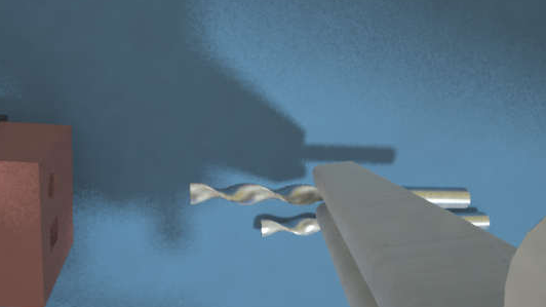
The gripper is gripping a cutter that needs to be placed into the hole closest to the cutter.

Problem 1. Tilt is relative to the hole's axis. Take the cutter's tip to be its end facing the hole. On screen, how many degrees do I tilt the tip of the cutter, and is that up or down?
2°, up
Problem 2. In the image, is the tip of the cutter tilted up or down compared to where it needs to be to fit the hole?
down
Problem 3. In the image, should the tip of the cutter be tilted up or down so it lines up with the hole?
up
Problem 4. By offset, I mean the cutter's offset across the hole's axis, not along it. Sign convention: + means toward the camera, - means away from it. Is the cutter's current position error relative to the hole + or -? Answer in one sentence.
The error is -.
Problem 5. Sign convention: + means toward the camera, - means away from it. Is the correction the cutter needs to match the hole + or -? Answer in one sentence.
The correction is +.
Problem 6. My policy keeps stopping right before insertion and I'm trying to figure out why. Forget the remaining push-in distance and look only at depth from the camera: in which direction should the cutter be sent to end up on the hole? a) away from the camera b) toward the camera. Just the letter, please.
b
